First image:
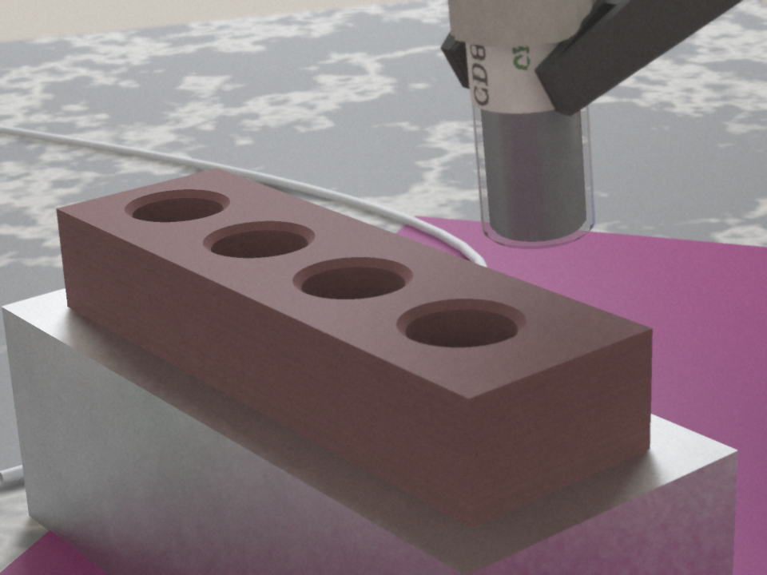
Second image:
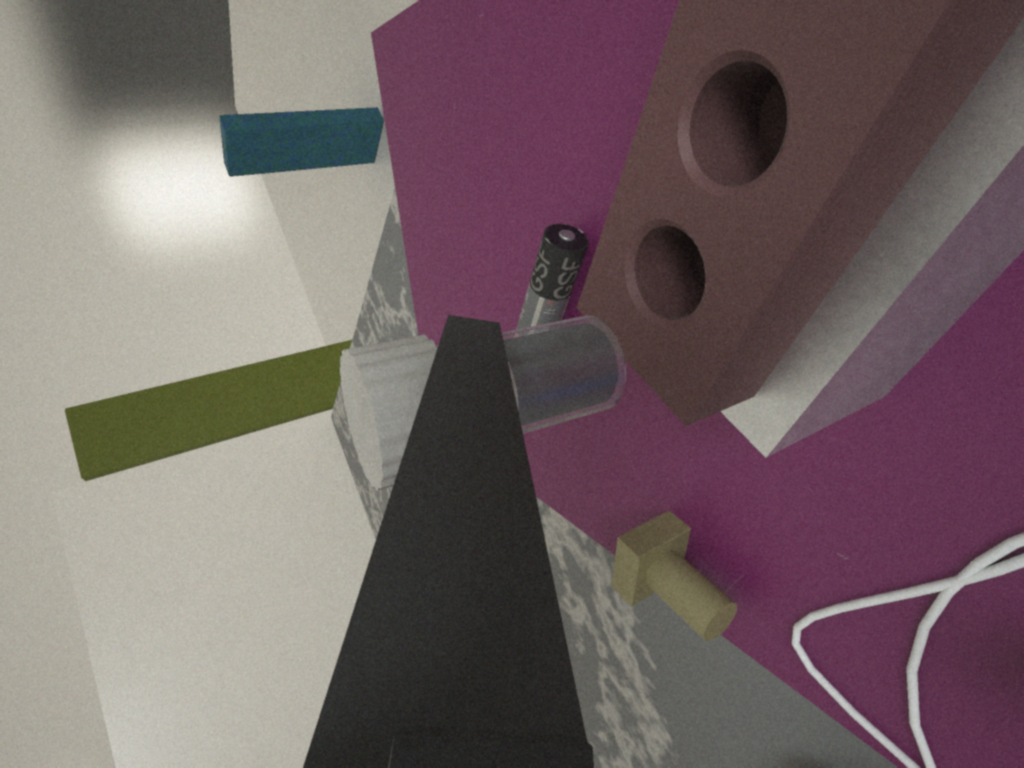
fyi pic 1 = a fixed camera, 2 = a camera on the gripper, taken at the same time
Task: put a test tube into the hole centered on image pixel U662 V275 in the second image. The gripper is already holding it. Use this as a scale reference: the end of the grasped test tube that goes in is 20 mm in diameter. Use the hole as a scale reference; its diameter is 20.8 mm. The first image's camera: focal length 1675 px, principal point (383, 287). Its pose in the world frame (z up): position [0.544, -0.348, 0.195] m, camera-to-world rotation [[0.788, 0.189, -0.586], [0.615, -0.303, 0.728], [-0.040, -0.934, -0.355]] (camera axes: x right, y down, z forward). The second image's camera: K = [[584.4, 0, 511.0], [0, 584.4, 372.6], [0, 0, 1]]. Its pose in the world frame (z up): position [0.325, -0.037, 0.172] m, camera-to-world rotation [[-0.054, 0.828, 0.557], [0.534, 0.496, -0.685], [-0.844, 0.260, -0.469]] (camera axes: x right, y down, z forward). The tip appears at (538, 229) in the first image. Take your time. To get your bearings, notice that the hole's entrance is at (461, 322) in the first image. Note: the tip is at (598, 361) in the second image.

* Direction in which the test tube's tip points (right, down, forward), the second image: [0.88, -0.21, 0.43]

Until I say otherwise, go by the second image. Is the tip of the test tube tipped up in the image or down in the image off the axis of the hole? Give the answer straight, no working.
Down

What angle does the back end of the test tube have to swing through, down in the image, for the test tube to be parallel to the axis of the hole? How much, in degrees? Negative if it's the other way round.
3

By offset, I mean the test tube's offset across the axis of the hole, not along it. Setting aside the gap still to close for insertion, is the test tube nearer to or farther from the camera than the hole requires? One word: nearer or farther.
farther

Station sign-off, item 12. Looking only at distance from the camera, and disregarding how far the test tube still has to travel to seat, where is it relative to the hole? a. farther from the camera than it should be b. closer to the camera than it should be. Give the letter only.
a
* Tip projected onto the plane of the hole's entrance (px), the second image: (664, 340)
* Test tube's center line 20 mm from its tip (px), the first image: (531, 121)

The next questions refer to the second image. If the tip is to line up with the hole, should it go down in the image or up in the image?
Up
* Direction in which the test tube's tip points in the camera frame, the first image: [0.10, 0.91, 0.40]

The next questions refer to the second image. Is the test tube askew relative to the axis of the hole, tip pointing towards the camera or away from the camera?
Towards

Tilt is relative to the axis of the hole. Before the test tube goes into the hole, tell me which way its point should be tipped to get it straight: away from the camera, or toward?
Away
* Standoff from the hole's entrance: 19.2 mm
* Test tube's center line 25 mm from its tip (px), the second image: (492, 387)
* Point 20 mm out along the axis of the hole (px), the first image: (458, 218)
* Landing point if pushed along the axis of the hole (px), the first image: (539, 329)

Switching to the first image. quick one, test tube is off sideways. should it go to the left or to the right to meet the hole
to the left
